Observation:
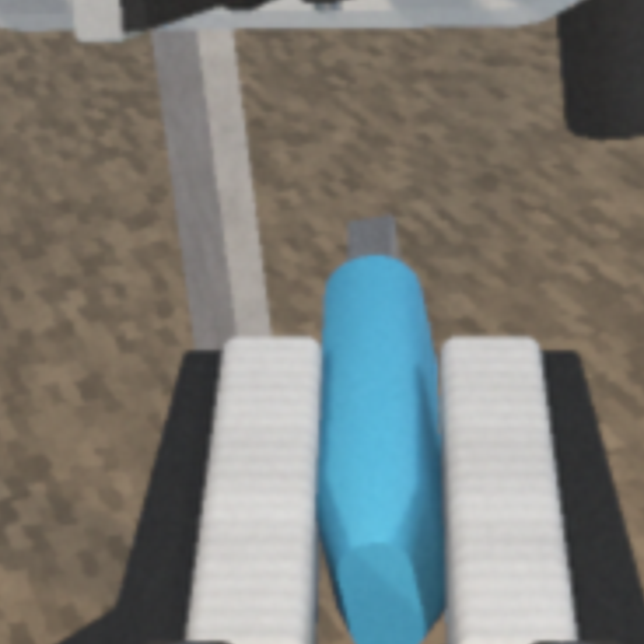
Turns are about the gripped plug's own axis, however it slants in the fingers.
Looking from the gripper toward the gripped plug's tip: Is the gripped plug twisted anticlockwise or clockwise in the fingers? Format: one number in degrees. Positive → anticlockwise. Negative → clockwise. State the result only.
+11

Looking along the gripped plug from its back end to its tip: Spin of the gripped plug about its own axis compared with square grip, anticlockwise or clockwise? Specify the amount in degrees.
Anticlockwise, 11°

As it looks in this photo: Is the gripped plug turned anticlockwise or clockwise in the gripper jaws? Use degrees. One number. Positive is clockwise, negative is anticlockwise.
-11

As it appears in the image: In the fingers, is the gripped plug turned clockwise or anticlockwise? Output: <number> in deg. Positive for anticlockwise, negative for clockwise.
+11
